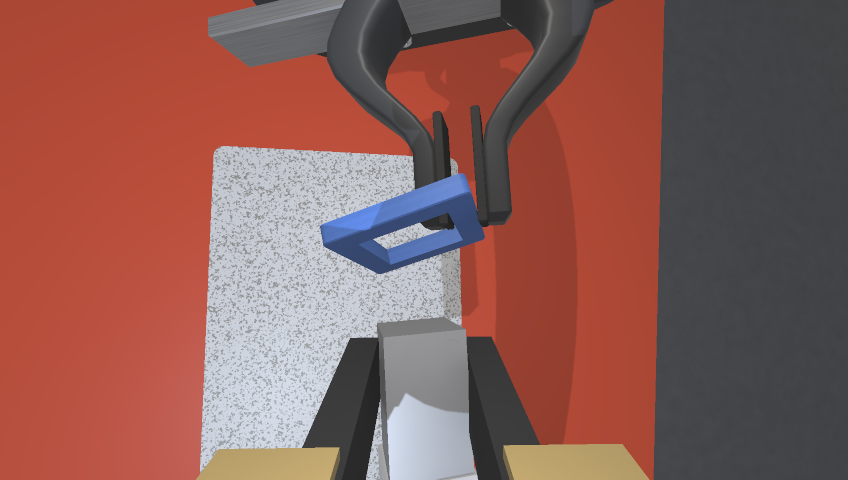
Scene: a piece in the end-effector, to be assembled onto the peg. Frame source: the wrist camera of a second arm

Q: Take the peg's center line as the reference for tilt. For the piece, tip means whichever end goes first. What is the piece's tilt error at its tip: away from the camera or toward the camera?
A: The tip is off by 18° toward the camera.
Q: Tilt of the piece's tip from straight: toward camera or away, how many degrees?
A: Toward, 18°
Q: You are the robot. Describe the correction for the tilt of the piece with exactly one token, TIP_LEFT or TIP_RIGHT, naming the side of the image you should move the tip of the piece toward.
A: TIP_LEFT
